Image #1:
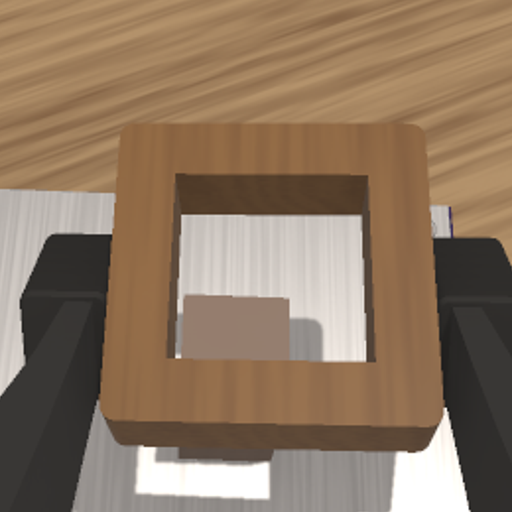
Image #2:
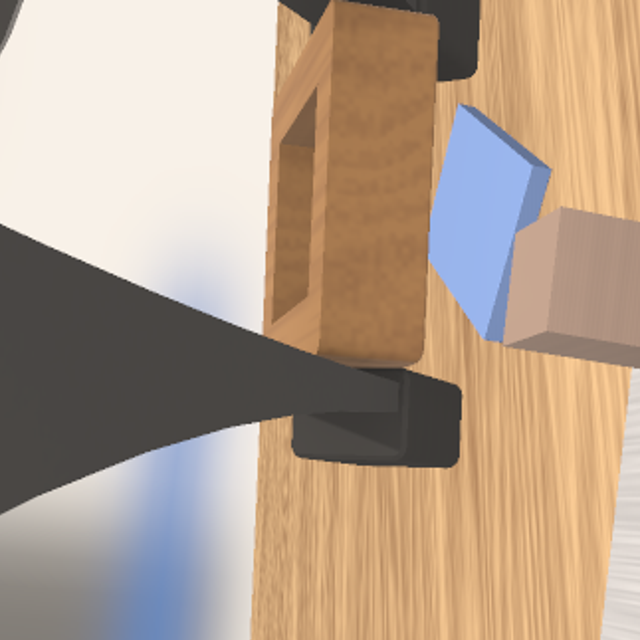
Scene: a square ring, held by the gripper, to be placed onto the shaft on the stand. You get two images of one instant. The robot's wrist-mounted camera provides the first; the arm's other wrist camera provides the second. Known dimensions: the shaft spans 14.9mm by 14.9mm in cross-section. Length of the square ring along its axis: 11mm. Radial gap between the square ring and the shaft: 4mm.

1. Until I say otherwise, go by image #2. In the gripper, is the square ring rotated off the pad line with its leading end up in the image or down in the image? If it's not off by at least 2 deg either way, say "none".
none

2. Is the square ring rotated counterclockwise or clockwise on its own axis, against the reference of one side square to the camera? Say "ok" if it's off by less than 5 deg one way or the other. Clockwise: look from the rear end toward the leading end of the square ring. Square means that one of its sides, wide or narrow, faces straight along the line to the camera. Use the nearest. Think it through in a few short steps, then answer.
Across its leading end, its midline runs from (379, 378) to (393, 69)
Square to the camera, that would run from (370, 377) to (403, 61)
So it's rolled about 14° counterclockwise
Final answer: Counterclockwise

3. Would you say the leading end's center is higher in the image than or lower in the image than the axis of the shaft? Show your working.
Leading end at (386, 224), shaft at (530, 279)
Gap along the axis ≈ 19.2 mm
Pushed straight on, it lands at (534, 252)
Its miss has a component of 27.9 px up in the image
Scale that way ≈ 8.3 px/mm
Offset = 27.9 / 8.3 = 3.4 mm
Final answer: Higher

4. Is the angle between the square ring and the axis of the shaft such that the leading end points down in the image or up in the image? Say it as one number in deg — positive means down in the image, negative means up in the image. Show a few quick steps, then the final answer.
Leading end at (386, 224)
10 mm back along its center line: (304, 215)
If it were straight, that would be at (304, 209)
The difference has a component of 6.2 px down in the image
At about 8.77 px/mm, that's 6.2 / 8.77 = 0.7 mm
Its rear end leans asin(0.7 / 10) = 4° that way, so its leading end points up in the image
Final answer: -4
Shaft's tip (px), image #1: (235, 346)
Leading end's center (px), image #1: (270, 299)
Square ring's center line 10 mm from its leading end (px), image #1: (270, 268)
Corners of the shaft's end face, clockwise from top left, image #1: (183, 294), (289, 298), (289, 401), (179, 397)
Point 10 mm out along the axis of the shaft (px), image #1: (239, 321)
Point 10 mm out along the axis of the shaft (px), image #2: (454, 266)
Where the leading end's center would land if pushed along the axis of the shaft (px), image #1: (259, 350)
